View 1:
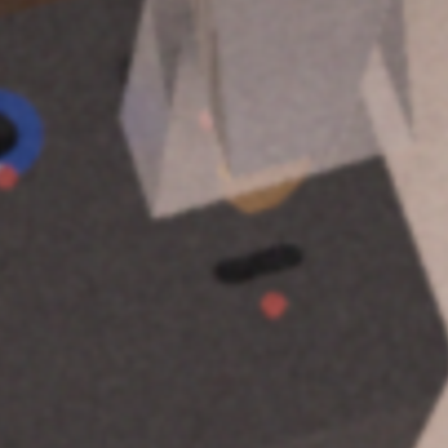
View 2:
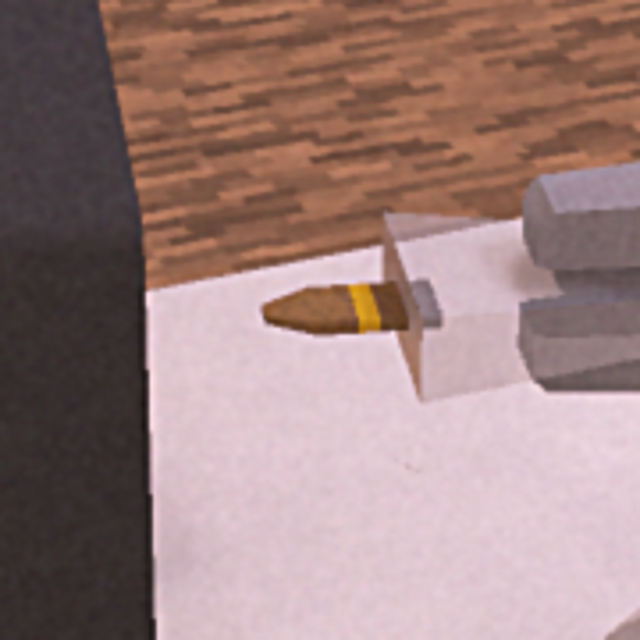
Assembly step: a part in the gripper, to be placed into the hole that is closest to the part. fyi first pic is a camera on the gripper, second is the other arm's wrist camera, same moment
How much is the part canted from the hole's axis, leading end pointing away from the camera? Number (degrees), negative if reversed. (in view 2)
0

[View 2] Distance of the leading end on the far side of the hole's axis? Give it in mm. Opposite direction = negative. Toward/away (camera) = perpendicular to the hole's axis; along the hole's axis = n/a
0

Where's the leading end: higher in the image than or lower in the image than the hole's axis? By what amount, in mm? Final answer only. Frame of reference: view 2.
0 mm
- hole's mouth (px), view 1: x=258, y=262
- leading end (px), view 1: x=262, y=205
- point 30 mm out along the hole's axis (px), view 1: x=273, y=86
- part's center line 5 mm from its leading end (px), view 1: x=264, y=176
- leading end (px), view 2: x=263, y=314
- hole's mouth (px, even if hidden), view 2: x=134, y=322
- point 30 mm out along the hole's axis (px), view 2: x=475, y=299
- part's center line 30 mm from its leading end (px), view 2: x=601, y=292
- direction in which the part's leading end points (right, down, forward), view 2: [-1.00, 0.06, -0.06]
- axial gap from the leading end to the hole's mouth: 11 mm
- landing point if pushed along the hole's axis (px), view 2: x=134, y=323
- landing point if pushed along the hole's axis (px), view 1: x=257, y=261
